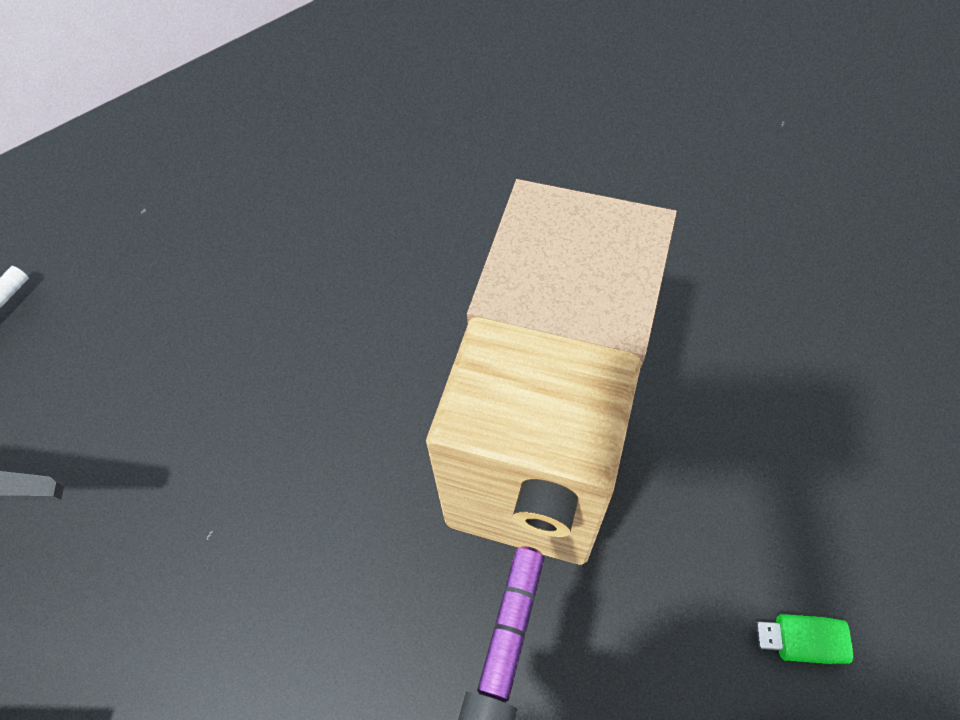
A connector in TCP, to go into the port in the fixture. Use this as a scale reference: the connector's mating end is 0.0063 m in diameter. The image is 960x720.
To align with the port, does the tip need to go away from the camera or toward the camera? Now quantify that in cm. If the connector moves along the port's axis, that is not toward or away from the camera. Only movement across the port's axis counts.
0.04 cm toward
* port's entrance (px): (541, 524)
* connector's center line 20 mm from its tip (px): (505, 647)
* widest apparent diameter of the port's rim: 33 px
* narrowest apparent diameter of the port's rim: 10 px
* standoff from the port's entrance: 0.57 cm
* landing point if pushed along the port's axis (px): (537, 524)
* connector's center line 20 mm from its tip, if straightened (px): (505, 647)
